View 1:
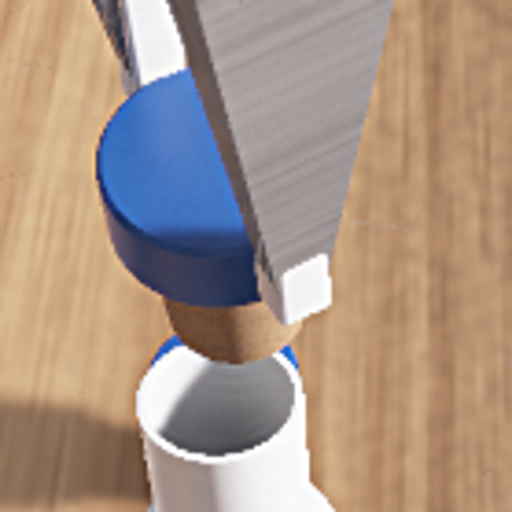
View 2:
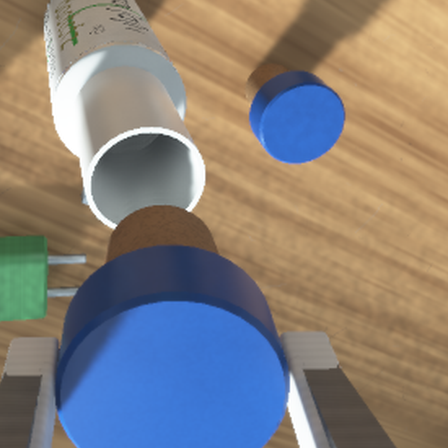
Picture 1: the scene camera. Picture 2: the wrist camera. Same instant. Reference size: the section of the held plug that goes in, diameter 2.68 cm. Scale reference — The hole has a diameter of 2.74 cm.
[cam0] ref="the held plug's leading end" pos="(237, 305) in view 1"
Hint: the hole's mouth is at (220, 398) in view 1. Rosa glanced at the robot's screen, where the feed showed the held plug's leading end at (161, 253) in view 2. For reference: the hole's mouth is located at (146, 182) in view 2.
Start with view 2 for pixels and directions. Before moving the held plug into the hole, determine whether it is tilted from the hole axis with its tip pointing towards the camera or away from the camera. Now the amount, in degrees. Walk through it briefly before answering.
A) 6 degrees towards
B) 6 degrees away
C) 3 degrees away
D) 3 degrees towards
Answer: If it were straight, the held plug would be seen about 38° from end-on
It's seen about 32° from end-on
Its tail end leans 38 - 32 = 6° towards the camera, so its tip points away from the camera
So: B

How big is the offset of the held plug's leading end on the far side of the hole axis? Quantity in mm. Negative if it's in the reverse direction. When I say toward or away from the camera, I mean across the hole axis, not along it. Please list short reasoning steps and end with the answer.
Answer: View 2: tip at (161, 253), hole at (146, 182)
View 1: tip at (237, 305), hole at (220, 398)
Let g be the gap along the axis, d the offset away from view 2's camera, and s the offset to the right in view 2
s ≈ -1.8 mm
In view 2 it looks 15.6 mm out along the axis: 0.53 g + 0.84 d + 0.01 s = 15.6
In view 1 it looks 4.8 mm across the axis (right is positive): 0.79 d - 0.62 s = 4.8
Solving: g = 22.1 mm, d = 4.7 mm
So: 4.7

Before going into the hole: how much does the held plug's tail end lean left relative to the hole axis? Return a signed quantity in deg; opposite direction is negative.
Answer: 7
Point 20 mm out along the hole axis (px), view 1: (211, 321)
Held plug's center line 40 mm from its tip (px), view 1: (217, 159)
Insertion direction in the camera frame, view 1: [0.03, 0.61, 0.79]
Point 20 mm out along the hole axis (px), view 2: (161, 229)
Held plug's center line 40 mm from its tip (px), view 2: (172, 391)
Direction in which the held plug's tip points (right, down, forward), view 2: [-0.03, -0.29, 0.96]
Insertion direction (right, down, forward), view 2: [-0.17, -0.37, 0.91]
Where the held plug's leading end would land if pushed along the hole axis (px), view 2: (144, 200)
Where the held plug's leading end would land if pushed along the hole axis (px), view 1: (245, 388)

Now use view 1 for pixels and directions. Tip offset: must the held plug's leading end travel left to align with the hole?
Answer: Yes
